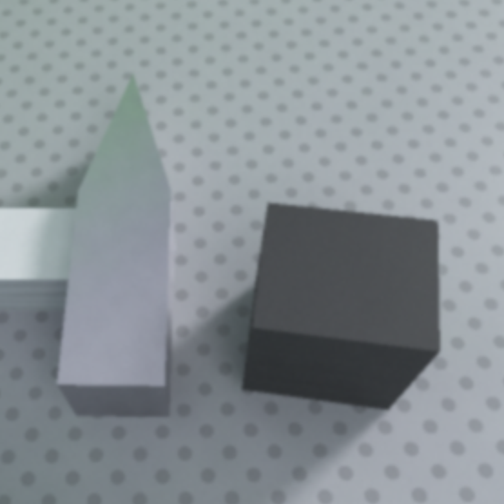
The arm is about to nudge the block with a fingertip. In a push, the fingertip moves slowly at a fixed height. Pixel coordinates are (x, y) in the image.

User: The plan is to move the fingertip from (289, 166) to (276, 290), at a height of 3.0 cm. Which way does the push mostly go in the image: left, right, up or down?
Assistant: down

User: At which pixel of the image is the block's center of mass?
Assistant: (331, 312)

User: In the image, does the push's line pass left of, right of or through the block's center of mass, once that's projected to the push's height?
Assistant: Left of it

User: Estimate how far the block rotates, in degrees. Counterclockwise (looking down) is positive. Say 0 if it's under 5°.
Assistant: 41
